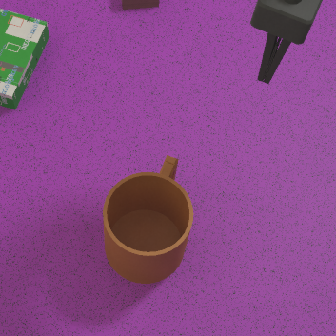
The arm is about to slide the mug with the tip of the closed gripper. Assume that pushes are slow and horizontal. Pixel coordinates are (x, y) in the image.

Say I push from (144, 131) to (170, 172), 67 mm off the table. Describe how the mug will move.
It slides, and turns clockwise by about 15° (seen from above).
